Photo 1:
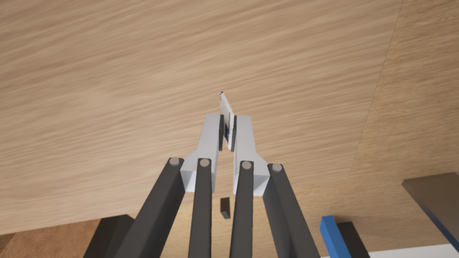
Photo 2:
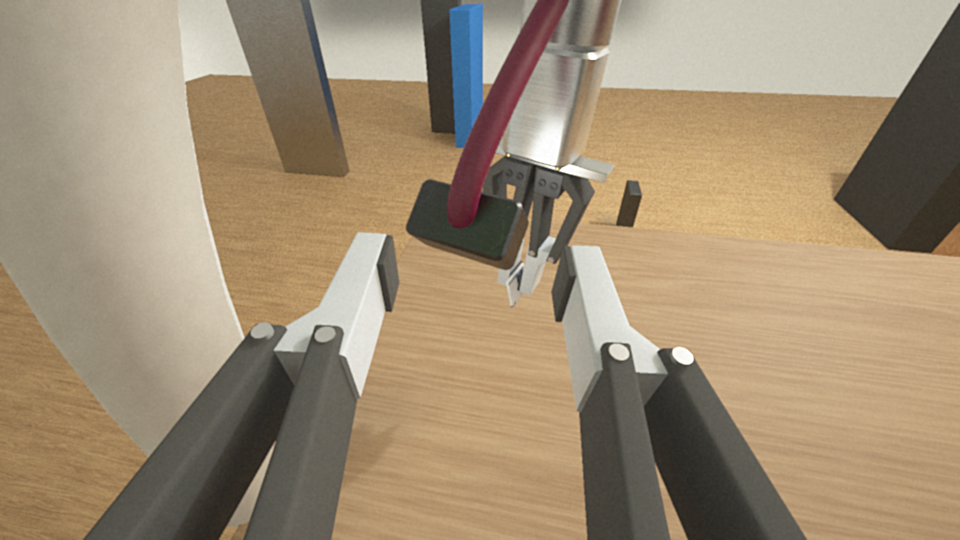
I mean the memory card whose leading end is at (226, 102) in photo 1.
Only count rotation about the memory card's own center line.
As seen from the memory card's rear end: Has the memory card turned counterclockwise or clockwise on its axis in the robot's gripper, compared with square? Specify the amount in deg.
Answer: 18.7 degrees clockwise
